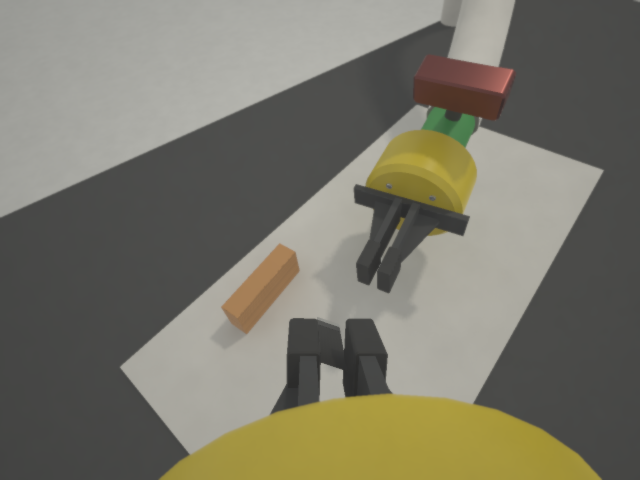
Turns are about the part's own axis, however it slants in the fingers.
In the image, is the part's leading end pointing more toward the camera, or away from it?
away
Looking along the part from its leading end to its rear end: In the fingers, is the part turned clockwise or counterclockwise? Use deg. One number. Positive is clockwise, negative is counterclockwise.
-18.0
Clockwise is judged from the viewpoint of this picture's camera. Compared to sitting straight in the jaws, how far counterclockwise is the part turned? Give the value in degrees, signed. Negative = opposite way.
-18.0
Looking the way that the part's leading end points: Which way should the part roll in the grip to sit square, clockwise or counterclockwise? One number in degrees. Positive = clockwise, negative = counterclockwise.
-18.0
